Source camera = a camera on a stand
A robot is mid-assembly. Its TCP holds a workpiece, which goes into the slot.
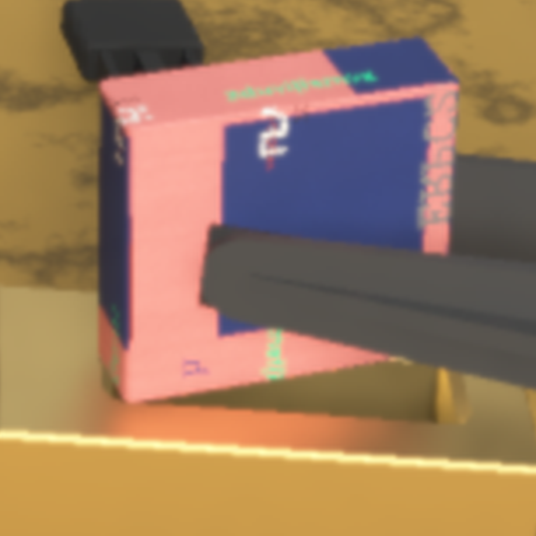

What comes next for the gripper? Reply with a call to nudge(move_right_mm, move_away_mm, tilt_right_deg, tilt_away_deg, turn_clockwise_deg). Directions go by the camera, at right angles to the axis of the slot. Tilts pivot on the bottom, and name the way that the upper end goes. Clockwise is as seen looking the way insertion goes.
nudge(2.9, -1.9, 6, 1, 15)
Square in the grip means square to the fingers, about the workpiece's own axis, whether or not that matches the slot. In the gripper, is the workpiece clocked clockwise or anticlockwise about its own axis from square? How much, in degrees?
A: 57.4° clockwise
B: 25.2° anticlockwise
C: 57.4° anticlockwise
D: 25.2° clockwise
B
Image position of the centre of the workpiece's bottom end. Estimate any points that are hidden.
(270, 350)
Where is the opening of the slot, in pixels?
(283, 374)
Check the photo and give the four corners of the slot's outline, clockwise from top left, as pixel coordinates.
(110, 331), (446, 354), (461, 418), (114, 394)
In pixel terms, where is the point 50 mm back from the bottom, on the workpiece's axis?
(279, 89)
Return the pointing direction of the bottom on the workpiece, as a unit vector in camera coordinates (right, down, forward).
[0.00, 0.89, 0.46]
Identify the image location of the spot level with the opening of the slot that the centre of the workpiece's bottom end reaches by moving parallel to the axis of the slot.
(267, 365)
